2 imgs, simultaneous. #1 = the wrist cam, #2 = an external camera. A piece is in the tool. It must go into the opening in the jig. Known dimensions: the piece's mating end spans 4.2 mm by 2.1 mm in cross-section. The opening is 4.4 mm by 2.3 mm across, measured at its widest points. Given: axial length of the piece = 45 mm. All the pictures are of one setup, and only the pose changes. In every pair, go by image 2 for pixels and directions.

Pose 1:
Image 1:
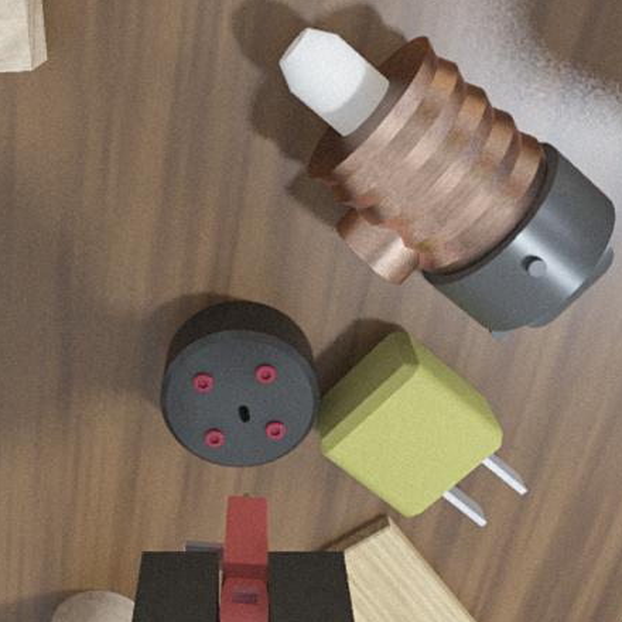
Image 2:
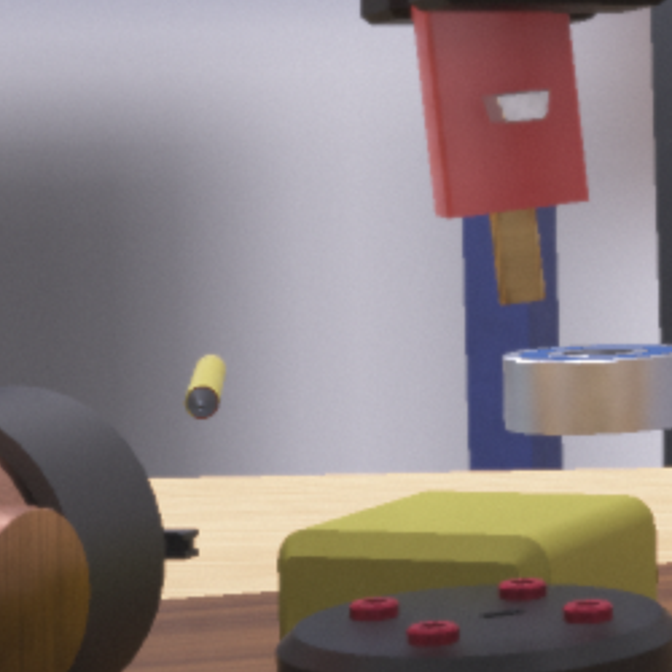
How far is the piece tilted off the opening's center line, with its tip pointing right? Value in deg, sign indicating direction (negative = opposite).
5
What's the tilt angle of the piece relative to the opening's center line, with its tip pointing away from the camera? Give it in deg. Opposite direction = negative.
3
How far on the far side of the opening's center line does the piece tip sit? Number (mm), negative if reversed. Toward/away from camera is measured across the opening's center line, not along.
1.3
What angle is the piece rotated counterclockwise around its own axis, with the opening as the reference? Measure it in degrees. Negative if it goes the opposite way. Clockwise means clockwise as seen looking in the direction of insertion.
-13
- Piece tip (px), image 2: (522, 301)
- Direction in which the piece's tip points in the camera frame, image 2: [0.10, 0.99, 0.05]

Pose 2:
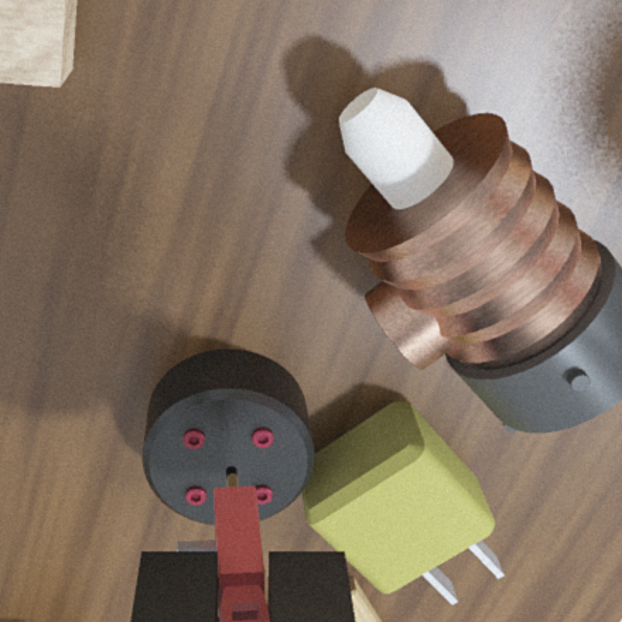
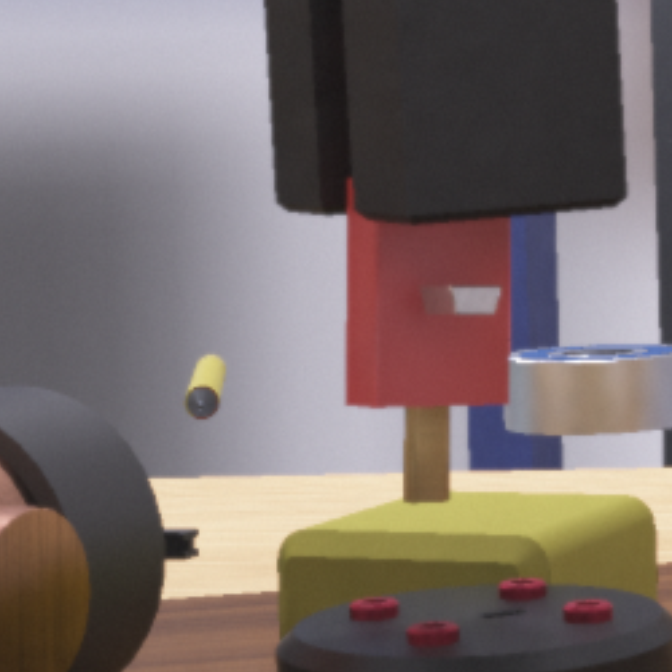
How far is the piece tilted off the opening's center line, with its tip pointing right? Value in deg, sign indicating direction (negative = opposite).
-2
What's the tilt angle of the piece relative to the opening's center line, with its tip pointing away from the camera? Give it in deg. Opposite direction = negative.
-3
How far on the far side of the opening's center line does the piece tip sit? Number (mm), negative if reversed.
-2.7
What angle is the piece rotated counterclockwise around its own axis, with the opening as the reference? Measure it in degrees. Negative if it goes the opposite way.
0
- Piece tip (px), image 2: (426, 501)
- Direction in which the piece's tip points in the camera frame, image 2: [0.00, 1.00, -0.07]
